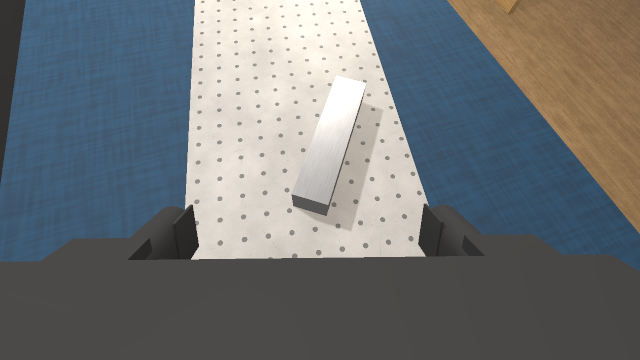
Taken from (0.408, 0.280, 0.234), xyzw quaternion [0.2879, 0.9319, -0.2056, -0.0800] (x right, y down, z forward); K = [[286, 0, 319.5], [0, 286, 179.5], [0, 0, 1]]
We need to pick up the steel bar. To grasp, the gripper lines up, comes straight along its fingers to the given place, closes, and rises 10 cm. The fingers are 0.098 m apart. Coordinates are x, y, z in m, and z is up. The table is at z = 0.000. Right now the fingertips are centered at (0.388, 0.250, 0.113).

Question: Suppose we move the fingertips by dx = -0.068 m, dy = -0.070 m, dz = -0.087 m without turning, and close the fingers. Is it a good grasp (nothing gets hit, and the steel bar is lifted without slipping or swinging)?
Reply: No.

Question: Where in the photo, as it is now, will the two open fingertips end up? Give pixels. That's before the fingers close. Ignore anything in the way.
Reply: (272, 145) and (386, 145)

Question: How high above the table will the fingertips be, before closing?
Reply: 0.026 m
